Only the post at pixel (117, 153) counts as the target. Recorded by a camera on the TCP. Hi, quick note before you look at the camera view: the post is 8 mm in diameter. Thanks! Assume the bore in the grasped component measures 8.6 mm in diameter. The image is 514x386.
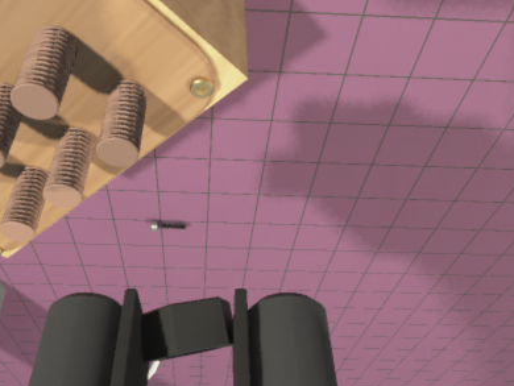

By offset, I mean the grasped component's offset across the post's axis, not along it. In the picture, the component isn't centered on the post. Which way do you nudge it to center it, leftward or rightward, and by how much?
Leftward, 14.1 mm
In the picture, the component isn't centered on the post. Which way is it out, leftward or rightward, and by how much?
Rightward, 14.1 mm
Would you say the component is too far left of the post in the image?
No
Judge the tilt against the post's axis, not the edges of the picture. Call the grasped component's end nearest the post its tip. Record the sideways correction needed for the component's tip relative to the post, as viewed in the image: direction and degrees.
Right, 14°
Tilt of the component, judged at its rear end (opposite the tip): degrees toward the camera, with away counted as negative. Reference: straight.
-17°
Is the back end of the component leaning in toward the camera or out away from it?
away
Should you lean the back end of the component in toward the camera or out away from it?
toward
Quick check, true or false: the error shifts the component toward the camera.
False
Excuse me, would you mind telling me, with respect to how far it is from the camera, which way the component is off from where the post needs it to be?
Too far from the camera
